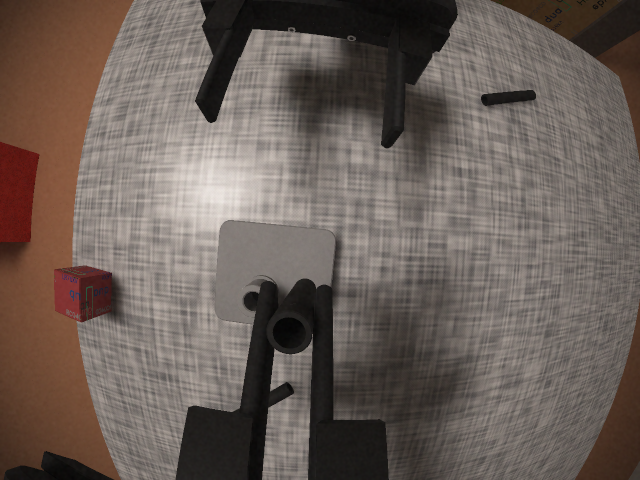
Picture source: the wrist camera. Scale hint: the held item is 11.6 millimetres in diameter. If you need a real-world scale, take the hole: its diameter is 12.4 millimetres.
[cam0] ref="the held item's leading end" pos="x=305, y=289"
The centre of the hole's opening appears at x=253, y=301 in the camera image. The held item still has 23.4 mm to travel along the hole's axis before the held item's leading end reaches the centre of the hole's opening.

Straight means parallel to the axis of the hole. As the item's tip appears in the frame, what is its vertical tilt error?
Tip tilted down

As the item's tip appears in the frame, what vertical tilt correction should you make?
Tip tilted up
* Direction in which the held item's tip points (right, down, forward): [0.00, 0.03, 1.00]

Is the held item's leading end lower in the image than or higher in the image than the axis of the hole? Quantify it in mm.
Higher, 12 mm
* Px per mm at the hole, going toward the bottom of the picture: 1.6
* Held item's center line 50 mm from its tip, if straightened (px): x=302, y=315
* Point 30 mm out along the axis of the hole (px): x=241, y=314

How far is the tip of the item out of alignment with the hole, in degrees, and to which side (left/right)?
2 degrees, right

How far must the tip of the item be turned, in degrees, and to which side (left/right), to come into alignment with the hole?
2 degrees, left
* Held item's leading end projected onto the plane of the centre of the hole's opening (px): x=305, y=282
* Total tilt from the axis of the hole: 3°
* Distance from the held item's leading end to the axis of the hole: 35 mm
